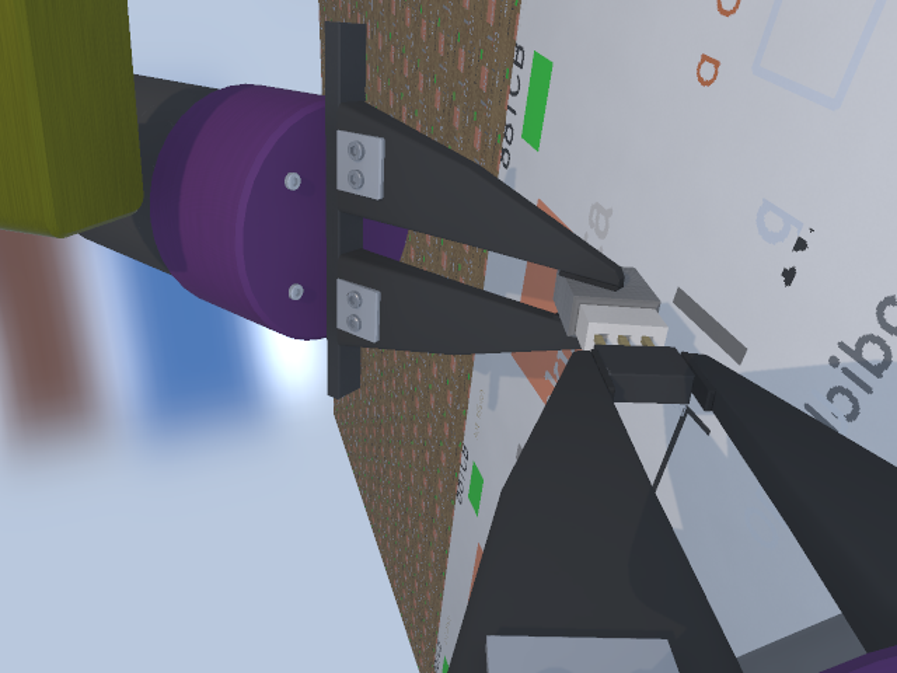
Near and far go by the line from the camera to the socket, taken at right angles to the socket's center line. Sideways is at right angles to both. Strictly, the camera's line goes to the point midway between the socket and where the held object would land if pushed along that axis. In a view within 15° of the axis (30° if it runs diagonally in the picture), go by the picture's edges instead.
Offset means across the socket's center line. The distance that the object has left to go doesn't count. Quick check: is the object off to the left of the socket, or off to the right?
It's off to the left.

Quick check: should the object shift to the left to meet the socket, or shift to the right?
It should shift to the right.

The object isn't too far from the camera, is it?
No, it isn't.
